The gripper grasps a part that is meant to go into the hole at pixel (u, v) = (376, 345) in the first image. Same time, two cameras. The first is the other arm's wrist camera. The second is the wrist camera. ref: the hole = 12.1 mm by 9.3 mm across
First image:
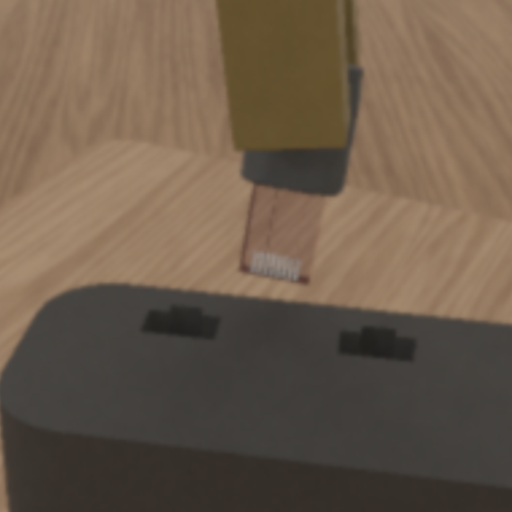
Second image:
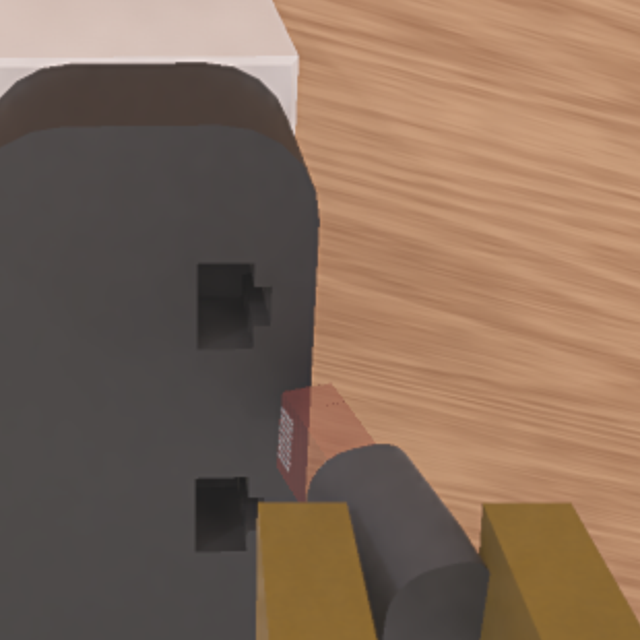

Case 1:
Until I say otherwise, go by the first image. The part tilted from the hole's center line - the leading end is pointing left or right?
left
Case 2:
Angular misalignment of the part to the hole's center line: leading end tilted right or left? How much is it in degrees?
6° left
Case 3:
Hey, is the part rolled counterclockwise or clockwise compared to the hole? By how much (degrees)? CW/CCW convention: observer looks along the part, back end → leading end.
0°
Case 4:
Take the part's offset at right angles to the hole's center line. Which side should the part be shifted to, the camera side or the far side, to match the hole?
The camera side, 10 mm.
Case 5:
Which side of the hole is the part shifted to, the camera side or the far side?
The far side, 10 mm.
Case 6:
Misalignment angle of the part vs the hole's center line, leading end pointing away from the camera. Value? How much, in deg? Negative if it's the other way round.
-16
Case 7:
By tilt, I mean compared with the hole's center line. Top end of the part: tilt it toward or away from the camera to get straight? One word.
toward
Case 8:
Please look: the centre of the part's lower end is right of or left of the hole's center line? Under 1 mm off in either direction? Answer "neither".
left
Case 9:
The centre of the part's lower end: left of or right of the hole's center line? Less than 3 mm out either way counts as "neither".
left
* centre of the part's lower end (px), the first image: (275, 274)
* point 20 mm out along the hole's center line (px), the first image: (389, 232)
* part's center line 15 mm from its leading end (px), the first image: (291, 185)
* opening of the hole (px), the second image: (221, 515)
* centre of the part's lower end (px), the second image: (302, 424)
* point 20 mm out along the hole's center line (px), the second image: (234, 616)
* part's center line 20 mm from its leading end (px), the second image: (373, 528)
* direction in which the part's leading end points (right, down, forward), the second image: [-0.33, -0.46, 0.82]
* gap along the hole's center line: 6 mm
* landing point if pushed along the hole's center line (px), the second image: (297, 400)
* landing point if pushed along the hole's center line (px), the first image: (273, 304)
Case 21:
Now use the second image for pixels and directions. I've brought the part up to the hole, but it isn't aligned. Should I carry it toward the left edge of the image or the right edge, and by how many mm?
The left edge, 13 mm
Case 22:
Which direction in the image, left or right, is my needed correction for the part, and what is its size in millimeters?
Left, 13 mm
